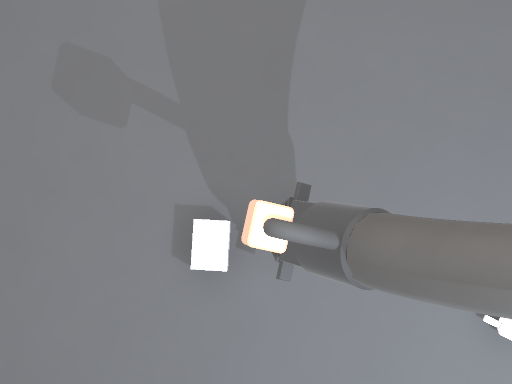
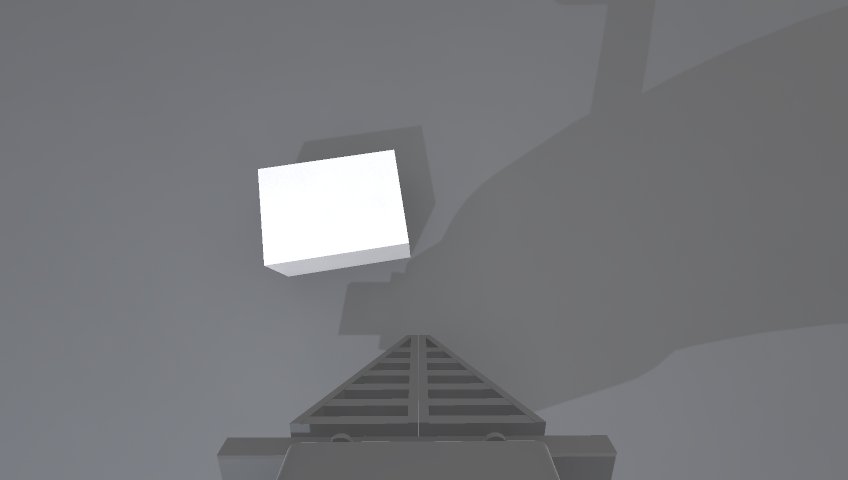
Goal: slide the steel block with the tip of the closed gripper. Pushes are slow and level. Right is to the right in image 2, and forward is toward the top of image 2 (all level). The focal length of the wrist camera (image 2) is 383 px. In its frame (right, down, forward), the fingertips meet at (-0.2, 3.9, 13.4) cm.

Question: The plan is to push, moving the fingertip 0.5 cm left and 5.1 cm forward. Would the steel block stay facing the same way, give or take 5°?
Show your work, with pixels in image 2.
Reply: The push goes from (418, 352) to (405, 212).
In image 2, it goes mostly up.
The center of mass is at (338, 215).
The push's line passes right of the center of mass.
Pushing up, right of the center of mass, turns it counterclockwise.
Answer: No.

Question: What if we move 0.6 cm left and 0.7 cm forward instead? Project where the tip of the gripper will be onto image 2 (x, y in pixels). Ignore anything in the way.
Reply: (402, 330)

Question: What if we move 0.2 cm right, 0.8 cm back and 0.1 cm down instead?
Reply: (422, 374)
